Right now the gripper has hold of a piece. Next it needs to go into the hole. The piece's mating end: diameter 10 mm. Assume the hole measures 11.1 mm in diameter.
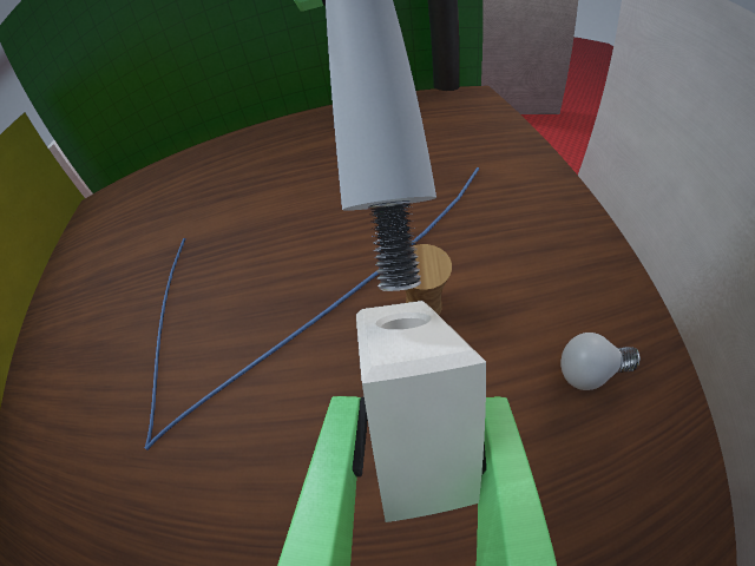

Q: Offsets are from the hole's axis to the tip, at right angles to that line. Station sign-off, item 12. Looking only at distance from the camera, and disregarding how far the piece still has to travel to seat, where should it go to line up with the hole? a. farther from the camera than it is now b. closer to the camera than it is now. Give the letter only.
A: a
